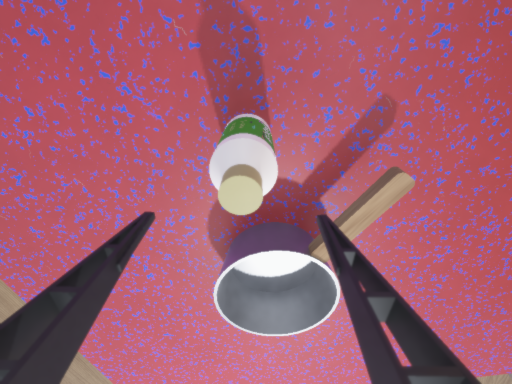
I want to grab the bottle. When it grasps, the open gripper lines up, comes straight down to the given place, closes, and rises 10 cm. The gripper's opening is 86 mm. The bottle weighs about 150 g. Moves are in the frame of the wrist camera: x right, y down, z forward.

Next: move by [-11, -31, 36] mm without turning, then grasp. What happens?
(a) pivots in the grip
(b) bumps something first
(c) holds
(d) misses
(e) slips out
e
